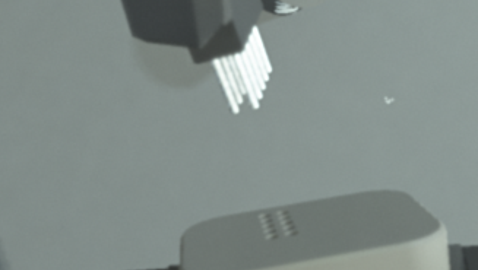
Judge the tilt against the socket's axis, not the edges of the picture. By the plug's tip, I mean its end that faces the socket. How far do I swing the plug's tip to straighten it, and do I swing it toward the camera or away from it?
15°, toward the camera
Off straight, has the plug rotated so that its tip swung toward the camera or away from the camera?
Away from the camera
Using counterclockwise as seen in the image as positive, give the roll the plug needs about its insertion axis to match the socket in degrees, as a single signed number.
19
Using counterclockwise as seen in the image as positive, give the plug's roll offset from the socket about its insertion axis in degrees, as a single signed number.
-19
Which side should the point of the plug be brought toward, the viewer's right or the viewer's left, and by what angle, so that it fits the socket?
The viewer's left, 11°
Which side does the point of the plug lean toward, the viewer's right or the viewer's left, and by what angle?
The viewer's right, 11°
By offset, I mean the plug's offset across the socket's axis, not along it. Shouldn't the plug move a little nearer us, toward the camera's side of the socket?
No
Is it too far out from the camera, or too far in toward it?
Too far in toward the camera, 2.0 mm.
